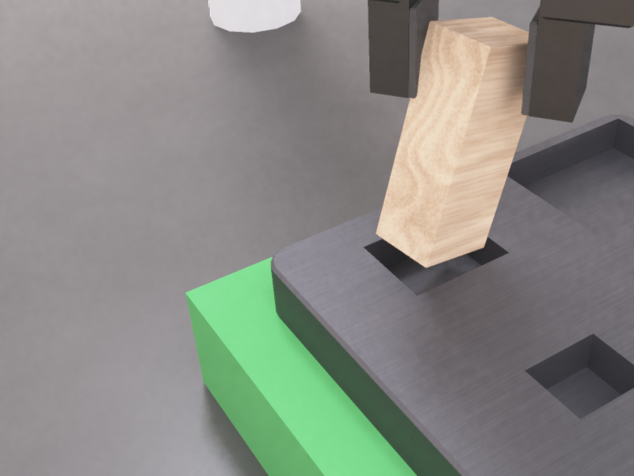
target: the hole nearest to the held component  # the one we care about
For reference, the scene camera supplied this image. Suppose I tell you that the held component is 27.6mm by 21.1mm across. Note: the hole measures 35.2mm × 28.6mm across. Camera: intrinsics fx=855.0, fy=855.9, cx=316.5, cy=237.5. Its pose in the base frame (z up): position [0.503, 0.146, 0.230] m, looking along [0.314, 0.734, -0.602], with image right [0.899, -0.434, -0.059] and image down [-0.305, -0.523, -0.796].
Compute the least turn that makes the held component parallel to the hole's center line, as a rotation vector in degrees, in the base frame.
[1, -16, 0]
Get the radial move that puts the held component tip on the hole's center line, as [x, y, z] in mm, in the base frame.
[2.2, 0.3, 0.0]
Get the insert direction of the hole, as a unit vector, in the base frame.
[0.00, 0.00, -1.00]
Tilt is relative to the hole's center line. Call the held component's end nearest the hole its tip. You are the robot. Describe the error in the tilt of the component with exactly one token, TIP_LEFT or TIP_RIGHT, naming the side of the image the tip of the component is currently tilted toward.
TIP_LEFT
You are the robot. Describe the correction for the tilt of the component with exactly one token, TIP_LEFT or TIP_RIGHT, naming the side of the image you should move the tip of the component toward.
TIP_RIGHT
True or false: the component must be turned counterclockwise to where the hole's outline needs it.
False
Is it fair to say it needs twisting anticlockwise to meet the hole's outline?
No
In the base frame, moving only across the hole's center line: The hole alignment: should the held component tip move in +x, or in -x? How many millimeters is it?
+x, 2 mm
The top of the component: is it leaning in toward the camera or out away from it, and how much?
Out away from the camera, 9 degrees
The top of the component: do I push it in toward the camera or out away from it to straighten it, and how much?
In toward the camera, 9 degrees
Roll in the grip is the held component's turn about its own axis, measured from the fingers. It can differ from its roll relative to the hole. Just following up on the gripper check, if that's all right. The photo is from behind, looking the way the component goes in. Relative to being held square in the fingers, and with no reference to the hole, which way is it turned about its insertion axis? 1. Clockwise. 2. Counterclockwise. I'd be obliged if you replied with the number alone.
1
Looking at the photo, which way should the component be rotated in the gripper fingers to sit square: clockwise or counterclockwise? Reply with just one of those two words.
counterclockwise
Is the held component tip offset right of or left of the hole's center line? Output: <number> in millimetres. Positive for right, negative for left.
-2
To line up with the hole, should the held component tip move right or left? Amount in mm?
Right, 2 mm
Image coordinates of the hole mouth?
(435, 249)
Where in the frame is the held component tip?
(430, 241)
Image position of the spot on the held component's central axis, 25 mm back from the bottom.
(451, 168)
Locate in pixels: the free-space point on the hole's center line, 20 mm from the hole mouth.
(436, 197)
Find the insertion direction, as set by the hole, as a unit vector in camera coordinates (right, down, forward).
[0.06, 0.80, 0.60]
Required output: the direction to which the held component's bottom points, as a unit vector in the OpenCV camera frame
[-0.19, 0.86, 0.48]
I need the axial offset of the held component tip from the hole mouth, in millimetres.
4 mm
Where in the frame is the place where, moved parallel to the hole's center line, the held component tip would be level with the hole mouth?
(429, 252)
